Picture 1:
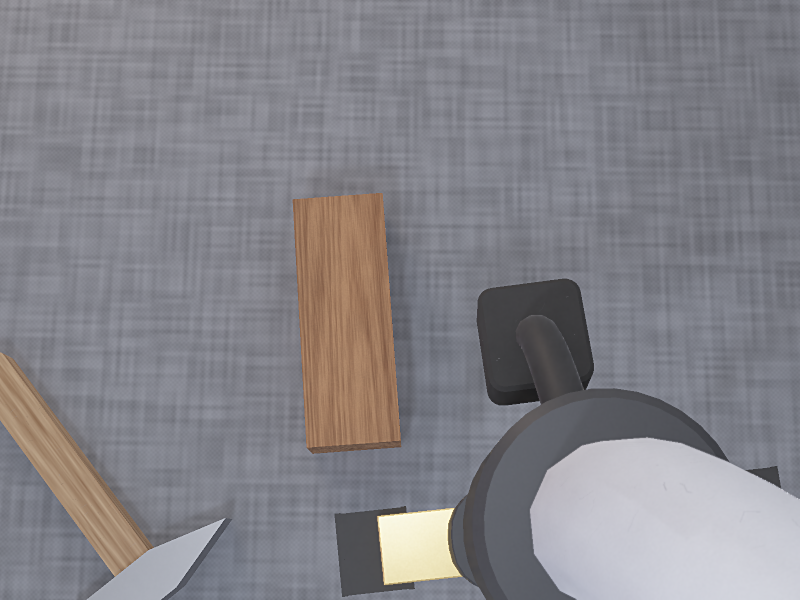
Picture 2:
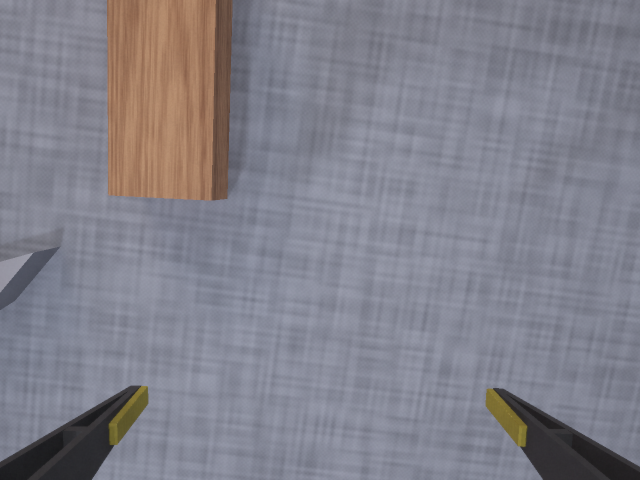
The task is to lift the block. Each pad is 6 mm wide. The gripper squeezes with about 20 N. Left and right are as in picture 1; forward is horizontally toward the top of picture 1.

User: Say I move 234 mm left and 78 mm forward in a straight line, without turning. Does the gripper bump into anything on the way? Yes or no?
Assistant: No
